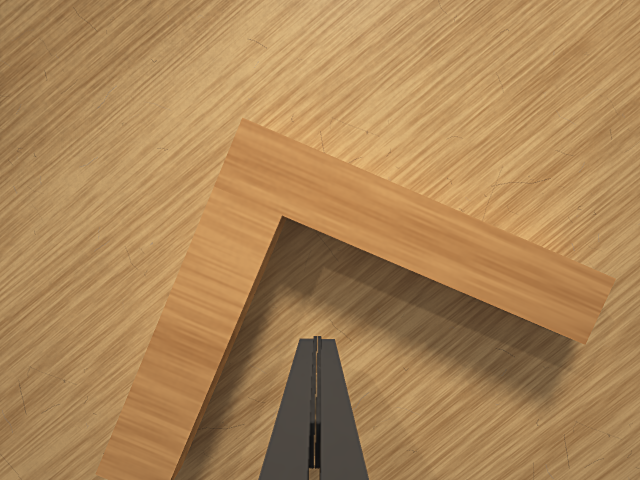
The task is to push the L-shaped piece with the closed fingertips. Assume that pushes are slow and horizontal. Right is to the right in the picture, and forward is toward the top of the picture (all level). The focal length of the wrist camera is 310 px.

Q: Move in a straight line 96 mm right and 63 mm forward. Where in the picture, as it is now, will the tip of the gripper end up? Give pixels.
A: [582, 183]

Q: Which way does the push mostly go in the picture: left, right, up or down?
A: right

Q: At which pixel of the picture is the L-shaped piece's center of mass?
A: [314, 279]

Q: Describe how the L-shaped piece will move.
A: It slides, and turns counterclockwise by about 25° (seen from above).

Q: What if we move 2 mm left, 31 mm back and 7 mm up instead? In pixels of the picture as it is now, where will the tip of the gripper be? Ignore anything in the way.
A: [312, 452]

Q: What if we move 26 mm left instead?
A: [245, 355]
